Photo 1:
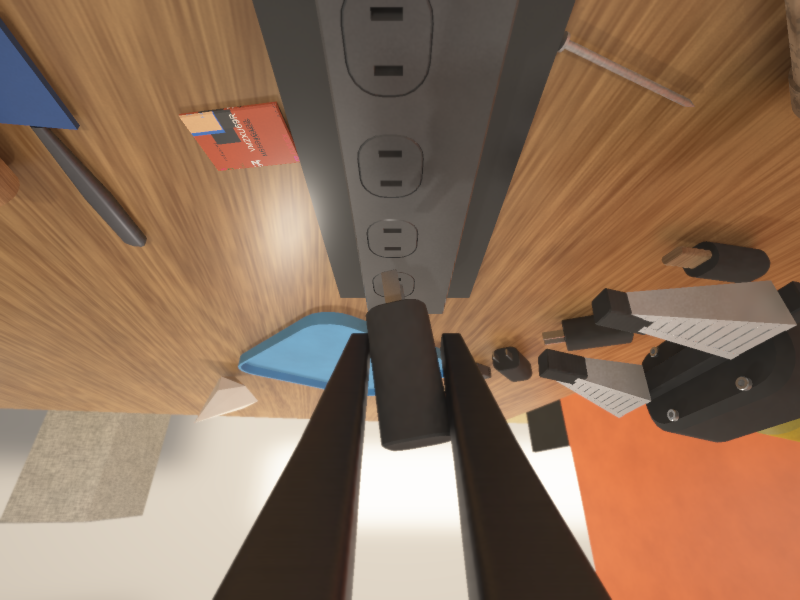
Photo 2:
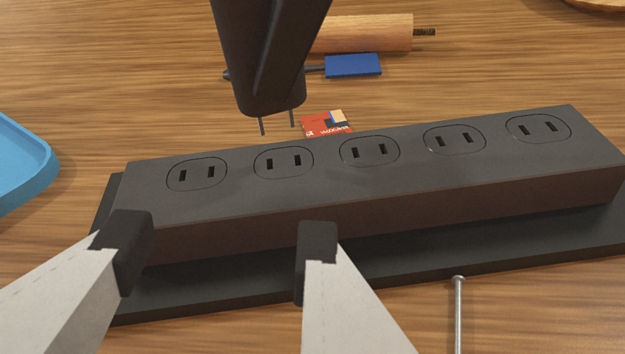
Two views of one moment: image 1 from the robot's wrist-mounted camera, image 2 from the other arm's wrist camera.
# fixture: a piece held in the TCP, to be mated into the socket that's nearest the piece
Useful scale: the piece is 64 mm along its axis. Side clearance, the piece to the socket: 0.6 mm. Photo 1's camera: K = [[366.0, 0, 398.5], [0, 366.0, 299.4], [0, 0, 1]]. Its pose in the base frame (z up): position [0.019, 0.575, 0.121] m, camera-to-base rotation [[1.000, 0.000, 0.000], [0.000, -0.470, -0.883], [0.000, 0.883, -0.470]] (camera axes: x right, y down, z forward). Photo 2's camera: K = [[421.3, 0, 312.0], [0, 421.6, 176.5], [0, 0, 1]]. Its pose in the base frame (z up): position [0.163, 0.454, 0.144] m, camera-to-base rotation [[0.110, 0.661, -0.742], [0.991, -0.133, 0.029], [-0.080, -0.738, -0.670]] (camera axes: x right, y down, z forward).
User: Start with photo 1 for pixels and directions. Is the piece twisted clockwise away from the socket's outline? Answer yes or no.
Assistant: No

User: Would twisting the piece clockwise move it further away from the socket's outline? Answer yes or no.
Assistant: No

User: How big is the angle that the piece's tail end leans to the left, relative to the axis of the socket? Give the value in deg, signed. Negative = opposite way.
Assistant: -9

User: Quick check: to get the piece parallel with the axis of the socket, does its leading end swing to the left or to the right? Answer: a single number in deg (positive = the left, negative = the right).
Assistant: -9

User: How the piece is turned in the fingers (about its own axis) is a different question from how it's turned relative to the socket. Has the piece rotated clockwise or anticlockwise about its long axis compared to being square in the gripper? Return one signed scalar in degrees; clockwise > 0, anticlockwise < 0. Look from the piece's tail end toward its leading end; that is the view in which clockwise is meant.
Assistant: -11

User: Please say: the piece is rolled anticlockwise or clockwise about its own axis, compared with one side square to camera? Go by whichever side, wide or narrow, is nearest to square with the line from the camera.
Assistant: Anticlockwise
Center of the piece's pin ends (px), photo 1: x=392, y=278
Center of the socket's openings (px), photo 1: x=392, y=240
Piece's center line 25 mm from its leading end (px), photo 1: x=401, y=335
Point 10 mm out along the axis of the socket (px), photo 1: x=392, y=259
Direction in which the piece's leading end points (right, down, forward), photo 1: [-0.15, -0.87, 0.46]
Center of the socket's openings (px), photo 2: x=283, y=162
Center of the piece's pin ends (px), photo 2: x=276, y=127
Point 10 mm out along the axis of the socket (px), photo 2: x=280, y=144
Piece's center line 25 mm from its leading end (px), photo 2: x=267, y=78
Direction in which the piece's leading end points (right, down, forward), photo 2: [0.06, 0.63, 0.77]
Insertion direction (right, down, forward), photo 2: [0.08, 0.74, 0.67]
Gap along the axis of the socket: 19 mm
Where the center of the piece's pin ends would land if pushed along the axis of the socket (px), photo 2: x=282, y=162
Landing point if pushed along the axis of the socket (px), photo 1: x=392, y=241
